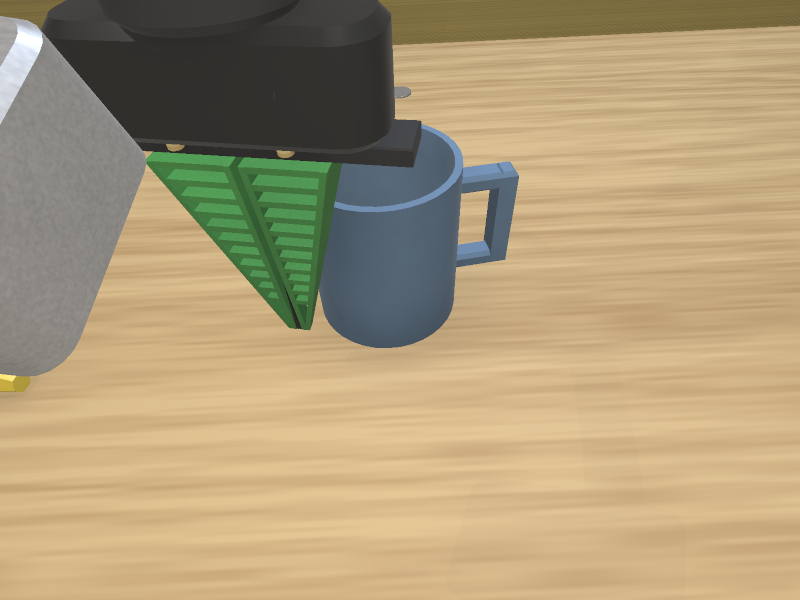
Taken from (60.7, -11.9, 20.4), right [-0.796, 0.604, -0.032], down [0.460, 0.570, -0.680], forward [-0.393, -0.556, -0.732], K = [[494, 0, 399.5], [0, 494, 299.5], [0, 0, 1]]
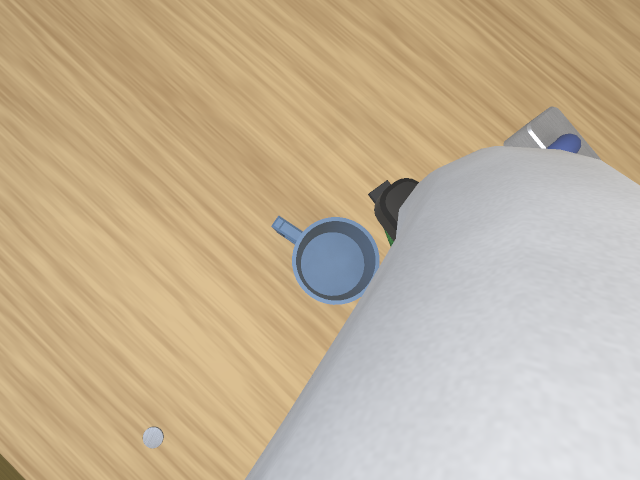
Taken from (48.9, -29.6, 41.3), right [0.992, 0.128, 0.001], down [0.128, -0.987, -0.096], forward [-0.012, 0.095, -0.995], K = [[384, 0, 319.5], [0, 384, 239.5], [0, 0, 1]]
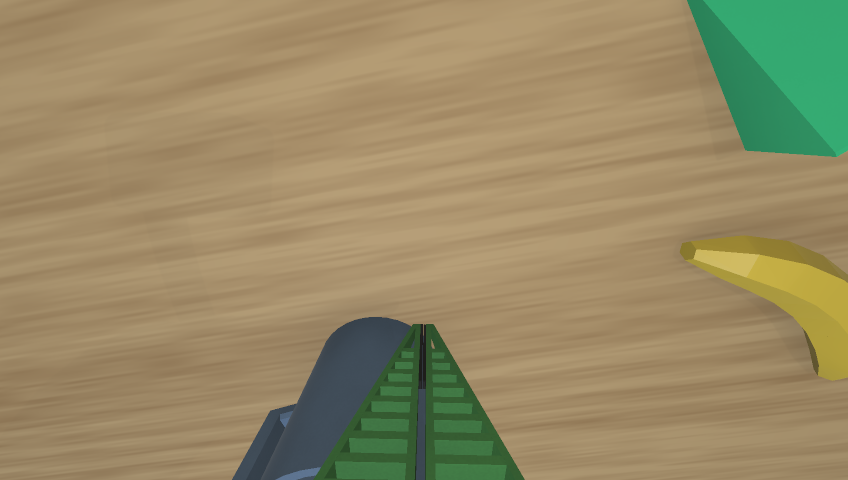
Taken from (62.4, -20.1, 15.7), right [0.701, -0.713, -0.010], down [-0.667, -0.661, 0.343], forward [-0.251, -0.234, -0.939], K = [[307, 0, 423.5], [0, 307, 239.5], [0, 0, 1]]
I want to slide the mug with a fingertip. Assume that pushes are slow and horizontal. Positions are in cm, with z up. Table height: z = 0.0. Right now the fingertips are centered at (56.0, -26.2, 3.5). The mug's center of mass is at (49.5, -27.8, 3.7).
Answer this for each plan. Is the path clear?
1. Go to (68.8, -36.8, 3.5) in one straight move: Yes
